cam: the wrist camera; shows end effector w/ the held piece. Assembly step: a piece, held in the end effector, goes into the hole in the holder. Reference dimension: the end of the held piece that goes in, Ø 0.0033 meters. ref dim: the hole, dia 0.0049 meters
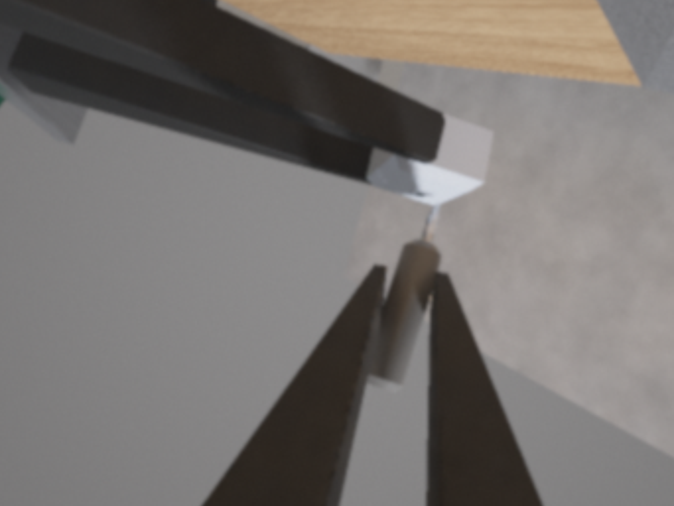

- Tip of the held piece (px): (438, 202)
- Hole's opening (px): (416, 194)

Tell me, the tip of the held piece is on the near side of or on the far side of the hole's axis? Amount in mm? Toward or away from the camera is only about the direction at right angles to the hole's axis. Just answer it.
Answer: 2.7 mm to the near side
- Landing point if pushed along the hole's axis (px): (439, 196)

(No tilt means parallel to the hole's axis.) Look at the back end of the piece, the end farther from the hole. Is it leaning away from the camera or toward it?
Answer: Toward it

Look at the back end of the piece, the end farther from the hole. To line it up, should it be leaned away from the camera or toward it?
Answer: Away
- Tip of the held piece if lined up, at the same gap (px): (415, 200)

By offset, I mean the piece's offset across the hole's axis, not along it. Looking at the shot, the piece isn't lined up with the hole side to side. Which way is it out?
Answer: Right

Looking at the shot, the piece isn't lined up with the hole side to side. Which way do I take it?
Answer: Left

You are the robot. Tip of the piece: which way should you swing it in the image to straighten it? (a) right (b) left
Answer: b
